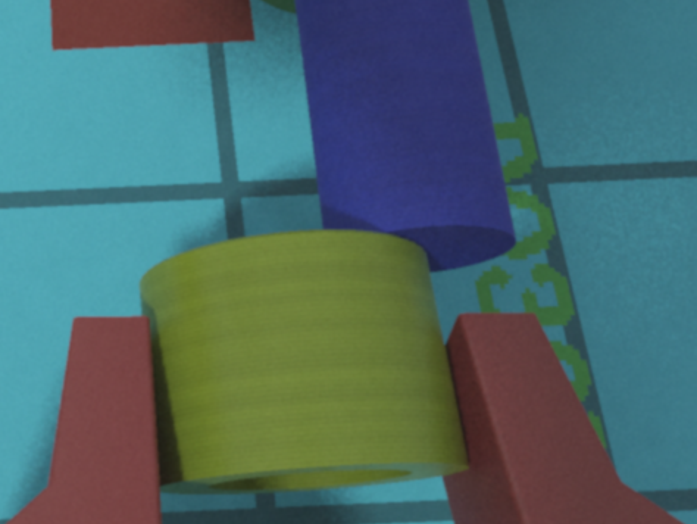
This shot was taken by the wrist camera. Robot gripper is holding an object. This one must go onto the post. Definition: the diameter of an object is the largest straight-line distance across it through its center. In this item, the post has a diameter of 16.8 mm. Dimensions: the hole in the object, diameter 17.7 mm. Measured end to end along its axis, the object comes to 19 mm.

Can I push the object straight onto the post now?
No. Tilt the object's rear end 2 degrees to the left, pivoting on its leading end. Shift the object 1.3 cm to the right. Then guide it straight on.
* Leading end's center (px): [279, 271]
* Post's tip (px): [419, 252]
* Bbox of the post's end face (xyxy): [326, 225, 516, 275]
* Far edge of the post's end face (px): [417, 274]
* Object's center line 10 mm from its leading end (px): [294, 378]
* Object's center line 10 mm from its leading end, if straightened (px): [290, 378]
